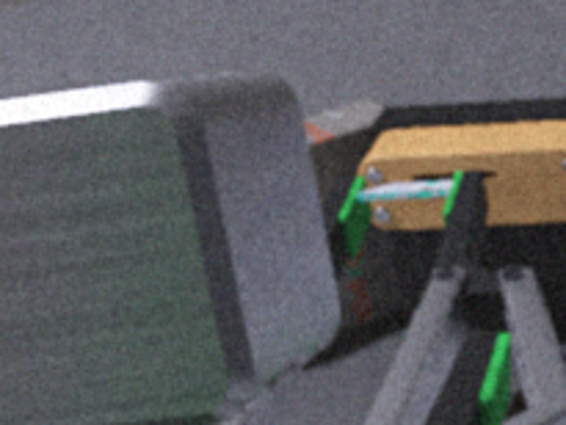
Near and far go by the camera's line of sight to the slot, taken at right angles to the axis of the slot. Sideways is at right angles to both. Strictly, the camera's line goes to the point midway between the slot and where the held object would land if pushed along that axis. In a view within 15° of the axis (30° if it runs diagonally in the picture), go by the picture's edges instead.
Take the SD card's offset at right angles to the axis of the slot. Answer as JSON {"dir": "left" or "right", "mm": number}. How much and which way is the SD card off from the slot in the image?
{"dir": "left", "mm": 4.4}

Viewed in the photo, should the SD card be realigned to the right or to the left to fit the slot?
Right

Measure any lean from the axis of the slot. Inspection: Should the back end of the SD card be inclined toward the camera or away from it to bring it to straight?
The back end should be inclined 17° away from the camera.

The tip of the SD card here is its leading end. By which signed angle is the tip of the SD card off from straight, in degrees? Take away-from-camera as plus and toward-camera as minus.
+17°

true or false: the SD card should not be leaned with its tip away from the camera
true

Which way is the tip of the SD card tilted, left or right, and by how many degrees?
Right, 10 degrees
